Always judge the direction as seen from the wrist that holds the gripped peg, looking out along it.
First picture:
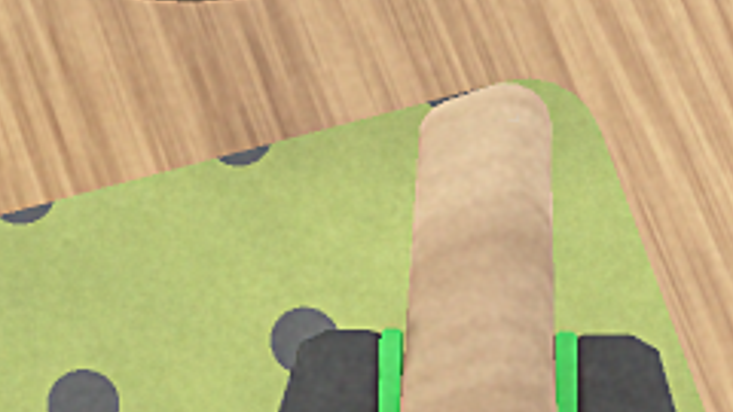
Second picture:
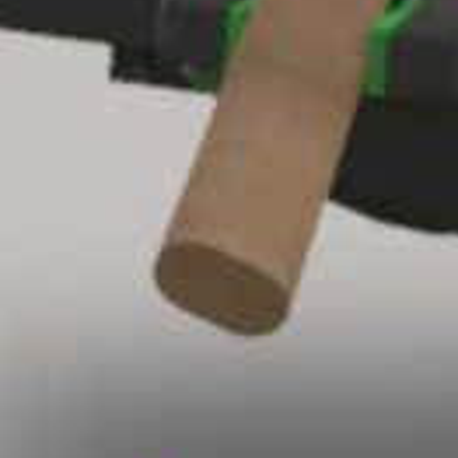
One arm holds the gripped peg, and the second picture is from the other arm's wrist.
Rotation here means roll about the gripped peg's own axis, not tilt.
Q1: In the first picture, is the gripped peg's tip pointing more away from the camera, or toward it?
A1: Away

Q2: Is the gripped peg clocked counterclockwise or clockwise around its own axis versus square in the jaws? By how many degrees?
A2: Counterclockwise, 23°
